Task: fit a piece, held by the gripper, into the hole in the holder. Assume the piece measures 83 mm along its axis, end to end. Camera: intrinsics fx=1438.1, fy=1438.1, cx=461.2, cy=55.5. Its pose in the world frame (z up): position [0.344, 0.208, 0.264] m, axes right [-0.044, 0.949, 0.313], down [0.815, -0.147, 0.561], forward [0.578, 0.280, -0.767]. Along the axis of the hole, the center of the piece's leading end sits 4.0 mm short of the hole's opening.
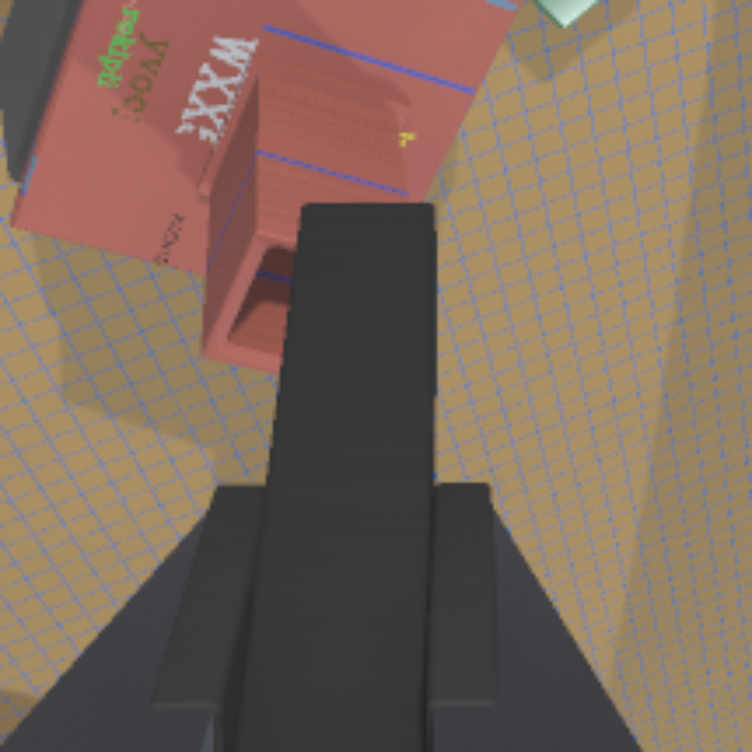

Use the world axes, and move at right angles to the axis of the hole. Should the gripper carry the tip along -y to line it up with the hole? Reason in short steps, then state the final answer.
Move right ≈ -9.7 mm, along [-0.04, 0.98, 0.20]
Move farther from the camera ≈ 15.2 mm, along [1.00, 0.02, 0.09]
y: -9.7 × 0.98 + 15.2 × 0.02 = -9.2 mm
Answer: yes

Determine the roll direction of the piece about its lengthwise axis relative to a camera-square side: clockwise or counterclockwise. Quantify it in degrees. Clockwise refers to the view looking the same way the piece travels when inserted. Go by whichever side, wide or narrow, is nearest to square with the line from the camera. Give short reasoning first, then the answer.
Across its tip, its midline runs from (310, 249) to (431, 248)
Square to the camera, that would run from (310, 245) to (431, 252)
So it's rolled about 5° counterclockwise
Answer: counterclockwise, 5 deg

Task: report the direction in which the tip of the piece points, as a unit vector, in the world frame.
[0.00, 0.31, -0.95]

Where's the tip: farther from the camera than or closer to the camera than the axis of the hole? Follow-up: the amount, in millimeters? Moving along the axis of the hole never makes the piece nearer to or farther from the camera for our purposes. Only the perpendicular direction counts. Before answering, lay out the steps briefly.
Tip at (371, 249), hole at (308, 316)
Gap along the axis ≈ 4.0 mm
Pushed straight in, it lands at (369, 232)
Its miss has a component of 80.0 px closer to the camera
Scale that way ≈ 5.27 px/mm
Offset = 80.0 / 5.27 = 15.2 mm
Answer: closer, 15.2 mm

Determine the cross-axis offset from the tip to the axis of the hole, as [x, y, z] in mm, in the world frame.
[15.5, -9.2, -0.6]

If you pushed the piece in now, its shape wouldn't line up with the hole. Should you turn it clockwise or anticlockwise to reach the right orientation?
Turn it clockwise.

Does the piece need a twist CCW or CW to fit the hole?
It needs a 24° twist CW.

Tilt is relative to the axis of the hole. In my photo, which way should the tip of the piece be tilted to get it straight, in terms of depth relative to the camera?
Away from the camera

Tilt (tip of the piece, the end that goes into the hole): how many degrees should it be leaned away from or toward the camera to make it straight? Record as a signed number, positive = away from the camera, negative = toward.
5°

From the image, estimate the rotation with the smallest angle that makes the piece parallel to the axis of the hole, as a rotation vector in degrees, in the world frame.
[-6, -5, -2]

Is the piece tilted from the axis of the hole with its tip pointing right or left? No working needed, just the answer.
right

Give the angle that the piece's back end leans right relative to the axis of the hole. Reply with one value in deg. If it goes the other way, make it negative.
-6
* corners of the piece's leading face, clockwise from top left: (306, 203), (430, 203), (432, 291), (314, 292)
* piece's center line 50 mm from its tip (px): (350, 549)
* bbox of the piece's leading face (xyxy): [306, 203, 432, 292]
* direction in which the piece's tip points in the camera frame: [0.00, -0.58, 0.81]
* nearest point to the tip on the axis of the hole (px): (309, 334)
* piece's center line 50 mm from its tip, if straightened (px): (397, 523)
